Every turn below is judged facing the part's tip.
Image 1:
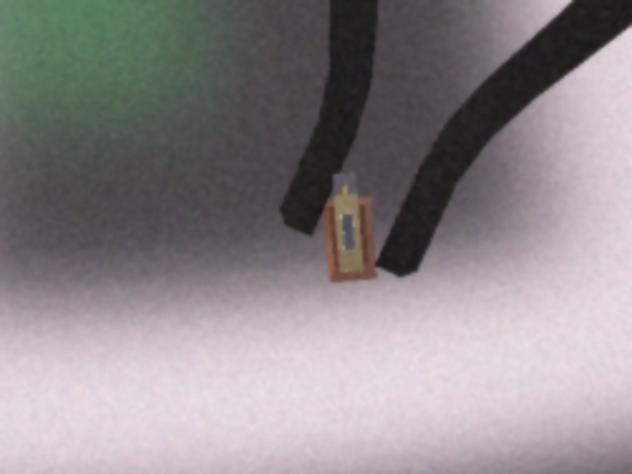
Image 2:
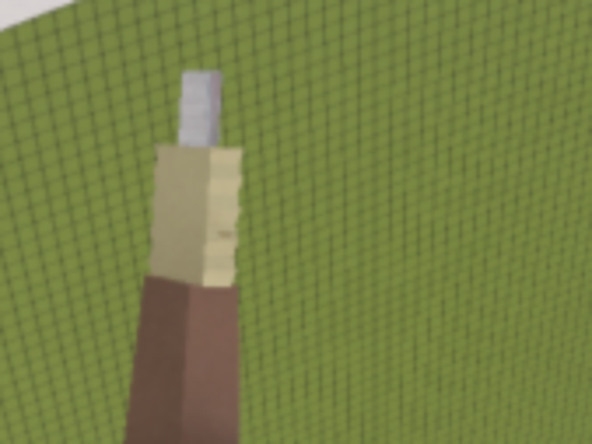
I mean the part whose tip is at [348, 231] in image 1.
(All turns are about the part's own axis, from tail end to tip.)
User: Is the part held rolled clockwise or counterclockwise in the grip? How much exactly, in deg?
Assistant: 29° counterclockwise
